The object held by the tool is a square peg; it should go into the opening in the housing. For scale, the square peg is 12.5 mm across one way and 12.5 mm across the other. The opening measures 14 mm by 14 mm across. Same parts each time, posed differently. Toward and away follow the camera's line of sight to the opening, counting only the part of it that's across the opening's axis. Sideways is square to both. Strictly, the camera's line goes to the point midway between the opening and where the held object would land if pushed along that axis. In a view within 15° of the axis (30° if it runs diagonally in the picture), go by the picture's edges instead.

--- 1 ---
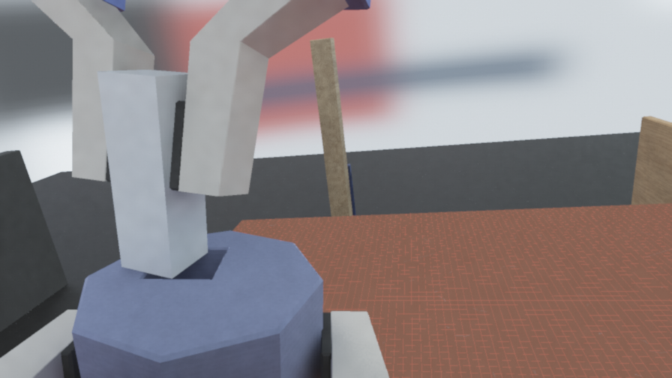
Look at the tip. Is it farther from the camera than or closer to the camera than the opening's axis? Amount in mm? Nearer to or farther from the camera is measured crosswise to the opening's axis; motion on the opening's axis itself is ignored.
2.1 mm farther

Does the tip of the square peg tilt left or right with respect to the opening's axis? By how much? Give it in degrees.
1° left

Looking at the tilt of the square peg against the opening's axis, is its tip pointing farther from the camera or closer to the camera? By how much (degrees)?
1° farther
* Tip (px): (166, 259)
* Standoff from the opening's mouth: 0.4 mm

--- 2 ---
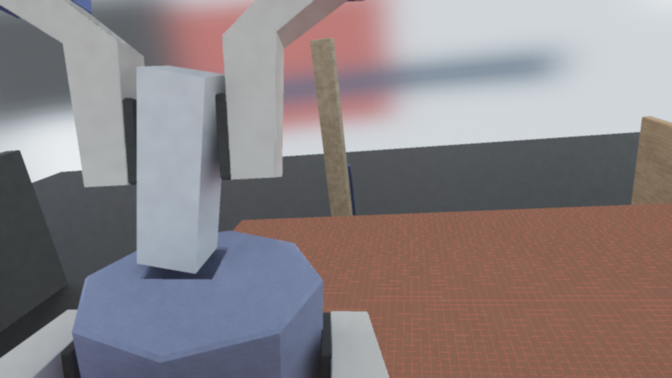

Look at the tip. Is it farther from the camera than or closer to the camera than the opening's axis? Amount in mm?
1.9 mm farther

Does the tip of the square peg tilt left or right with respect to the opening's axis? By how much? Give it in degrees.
7° left
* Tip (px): (179, 255)
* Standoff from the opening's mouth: 1.0 mm

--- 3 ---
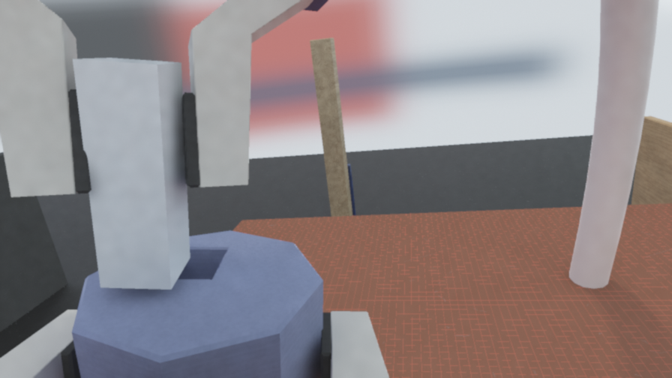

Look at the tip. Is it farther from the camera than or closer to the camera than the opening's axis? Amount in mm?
6.7 mm closer

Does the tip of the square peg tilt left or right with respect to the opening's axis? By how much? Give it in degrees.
2° left

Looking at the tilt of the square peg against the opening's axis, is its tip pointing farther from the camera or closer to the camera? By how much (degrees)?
1° farther
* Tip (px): (148, 271)
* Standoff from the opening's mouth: 2.7 mm

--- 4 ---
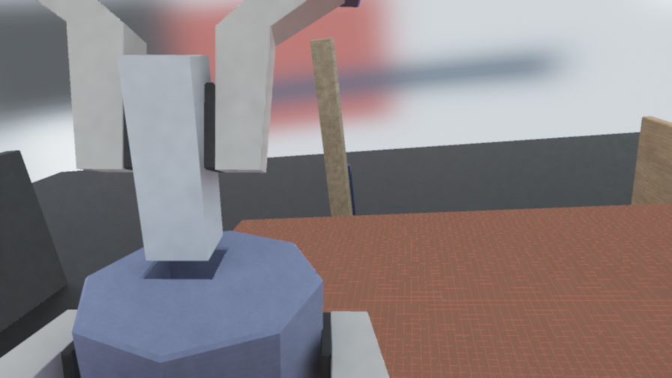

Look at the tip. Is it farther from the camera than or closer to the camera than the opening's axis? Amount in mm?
0.1 mm farther

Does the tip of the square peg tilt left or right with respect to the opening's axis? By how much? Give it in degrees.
0°

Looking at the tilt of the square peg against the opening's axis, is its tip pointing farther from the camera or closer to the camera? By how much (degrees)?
0°
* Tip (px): (186, 246)
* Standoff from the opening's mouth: 3.5 mm

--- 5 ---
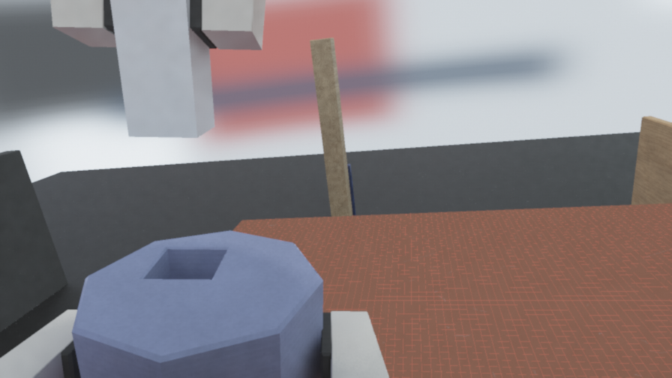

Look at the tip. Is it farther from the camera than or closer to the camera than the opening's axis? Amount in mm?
0.0 mm

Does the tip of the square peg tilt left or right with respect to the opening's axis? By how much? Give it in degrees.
0°

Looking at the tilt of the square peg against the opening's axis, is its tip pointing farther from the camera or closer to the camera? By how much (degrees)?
0°
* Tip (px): (174, 131)
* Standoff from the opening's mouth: 28.9 mm

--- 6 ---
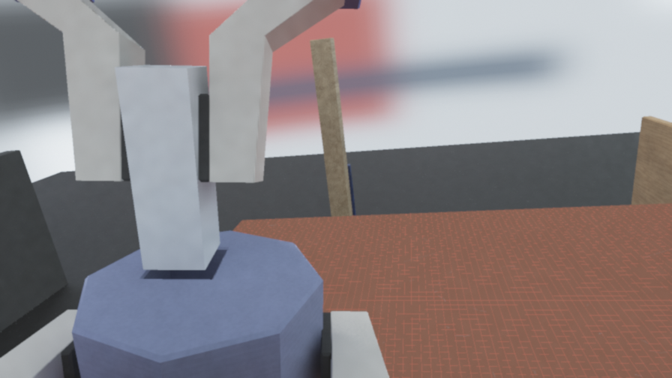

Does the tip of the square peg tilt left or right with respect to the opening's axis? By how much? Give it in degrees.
0°

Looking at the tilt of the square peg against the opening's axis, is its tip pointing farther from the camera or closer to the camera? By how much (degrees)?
0°
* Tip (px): (184, 255)
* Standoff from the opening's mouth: 1.5 mm

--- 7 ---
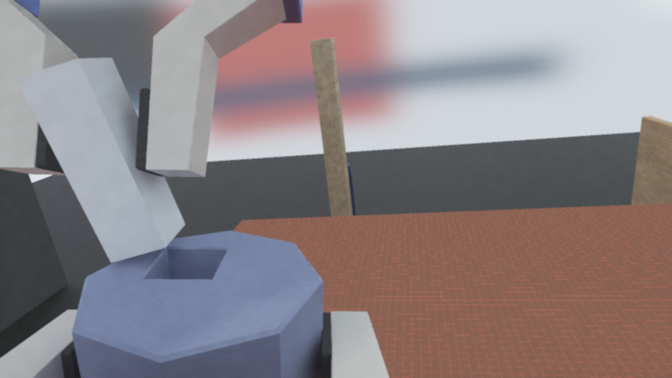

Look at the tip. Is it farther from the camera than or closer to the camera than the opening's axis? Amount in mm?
7.4 mm farther

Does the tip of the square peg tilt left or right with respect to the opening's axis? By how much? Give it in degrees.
16° right
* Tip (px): (150, 242)
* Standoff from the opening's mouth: 2.6 mm

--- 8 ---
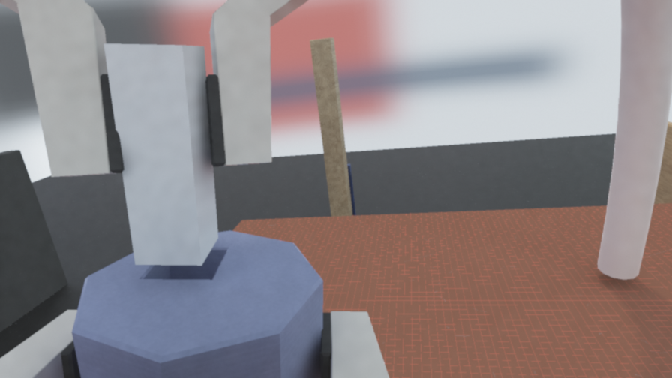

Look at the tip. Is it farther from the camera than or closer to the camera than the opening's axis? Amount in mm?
4.7 mm closer

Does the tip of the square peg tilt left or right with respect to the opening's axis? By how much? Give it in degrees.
0°

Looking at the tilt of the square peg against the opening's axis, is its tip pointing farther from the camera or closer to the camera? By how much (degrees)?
0°
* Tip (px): (179, 250)
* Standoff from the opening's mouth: 5.2 mm
